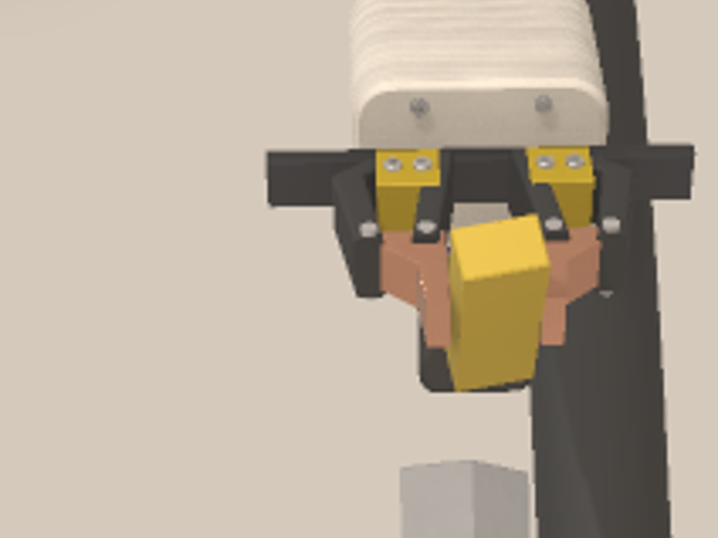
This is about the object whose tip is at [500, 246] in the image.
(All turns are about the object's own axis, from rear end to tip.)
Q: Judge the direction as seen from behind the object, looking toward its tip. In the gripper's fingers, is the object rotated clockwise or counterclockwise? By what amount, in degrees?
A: Clockwise, 10°
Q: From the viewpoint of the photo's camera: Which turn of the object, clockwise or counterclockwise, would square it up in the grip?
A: Clockwise
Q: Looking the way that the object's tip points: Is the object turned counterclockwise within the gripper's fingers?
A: No
